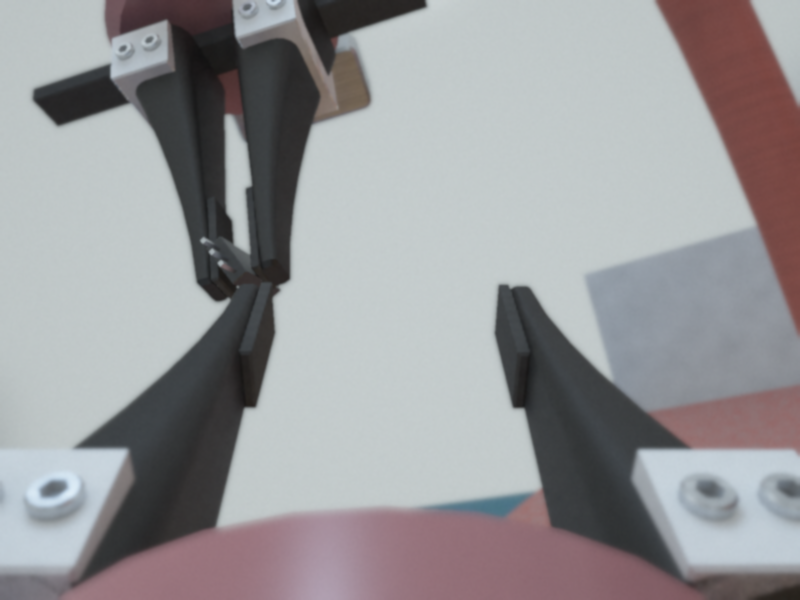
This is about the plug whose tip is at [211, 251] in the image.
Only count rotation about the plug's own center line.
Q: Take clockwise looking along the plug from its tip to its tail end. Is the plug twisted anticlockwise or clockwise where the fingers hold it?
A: anticlockwise

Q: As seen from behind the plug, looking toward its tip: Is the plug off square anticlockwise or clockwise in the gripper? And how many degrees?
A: 26° clockwise

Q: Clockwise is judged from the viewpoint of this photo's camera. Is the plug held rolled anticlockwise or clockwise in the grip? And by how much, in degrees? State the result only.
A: 26° anticlockwise

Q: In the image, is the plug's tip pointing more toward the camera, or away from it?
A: toward

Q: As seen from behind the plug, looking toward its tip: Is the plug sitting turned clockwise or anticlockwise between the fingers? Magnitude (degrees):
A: 26° clockwise
